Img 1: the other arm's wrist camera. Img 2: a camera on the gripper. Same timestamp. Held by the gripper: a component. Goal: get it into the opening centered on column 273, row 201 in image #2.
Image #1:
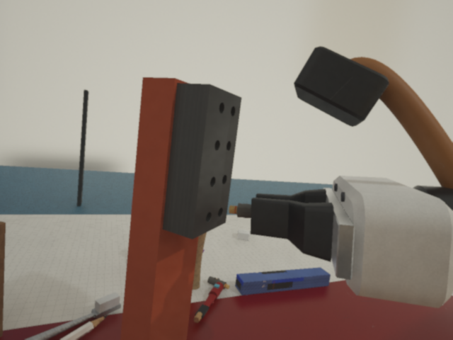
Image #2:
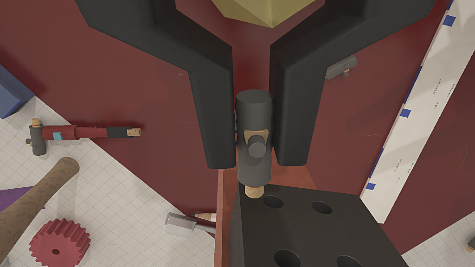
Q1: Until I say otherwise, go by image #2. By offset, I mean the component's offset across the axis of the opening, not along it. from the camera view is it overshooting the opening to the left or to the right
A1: to the left
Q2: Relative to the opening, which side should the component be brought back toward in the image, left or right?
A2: Right
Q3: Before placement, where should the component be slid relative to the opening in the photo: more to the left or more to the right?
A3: It should be slid more to the right.
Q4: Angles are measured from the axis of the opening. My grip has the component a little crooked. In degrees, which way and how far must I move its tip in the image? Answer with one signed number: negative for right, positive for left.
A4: 9°
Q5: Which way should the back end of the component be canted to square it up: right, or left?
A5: It should be canted right.
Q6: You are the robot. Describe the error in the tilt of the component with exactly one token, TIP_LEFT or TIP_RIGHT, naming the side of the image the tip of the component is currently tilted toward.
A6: TIP_RIGHT
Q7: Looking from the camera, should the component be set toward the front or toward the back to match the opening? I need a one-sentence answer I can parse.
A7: It should be set toward the back.
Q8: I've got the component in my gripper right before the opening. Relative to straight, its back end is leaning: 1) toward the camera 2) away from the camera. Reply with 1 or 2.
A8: 1
